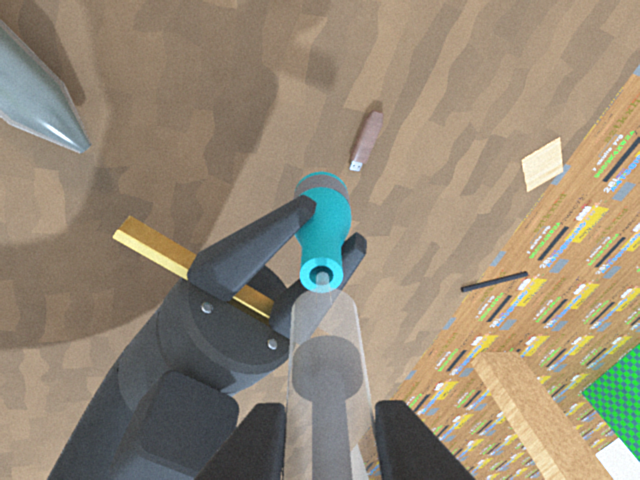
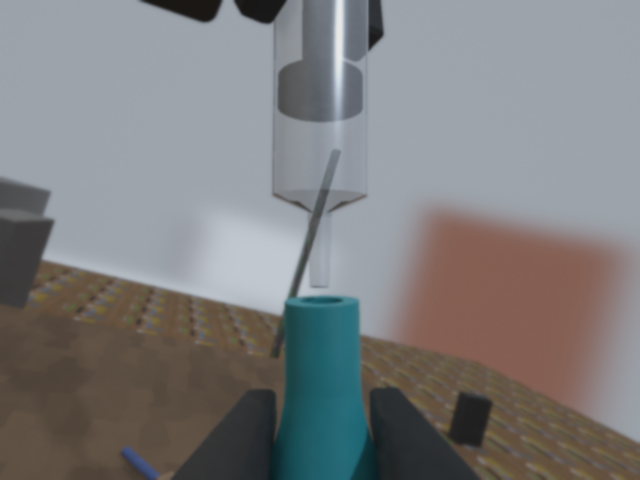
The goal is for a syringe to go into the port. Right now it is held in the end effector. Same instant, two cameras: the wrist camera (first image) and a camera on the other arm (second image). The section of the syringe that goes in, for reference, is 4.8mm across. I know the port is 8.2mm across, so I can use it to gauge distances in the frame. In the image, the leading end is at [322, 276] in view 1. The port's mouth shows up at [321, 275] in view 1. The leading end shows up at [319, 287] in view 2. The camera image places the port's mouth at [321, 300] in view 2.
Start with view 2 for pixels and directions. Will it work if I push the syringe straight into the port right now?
Yes. It's lined up and straight, so push it straight in.
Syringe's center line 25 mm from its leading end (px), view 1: [325, 331]
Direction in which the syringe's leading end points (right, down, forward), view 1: [-0.03, -0.49, 0.87]
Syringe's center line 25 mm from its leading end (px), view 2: [320, 158]
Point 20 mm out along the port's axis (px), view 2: [320, 195]
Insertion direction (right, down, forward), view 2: [0.01, 1.00, -0.02]
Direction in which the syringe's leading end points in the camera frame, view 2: [-0.01, 1.00, -0.04]
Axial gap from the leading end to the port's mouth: 2.4 mm
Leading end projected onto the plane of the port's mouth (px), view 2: [319, 299]
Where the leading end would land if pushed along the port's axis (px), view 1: [322, 272]

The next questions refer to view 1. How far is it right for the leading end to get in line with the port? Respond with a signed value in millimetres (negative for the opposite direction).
-0.4
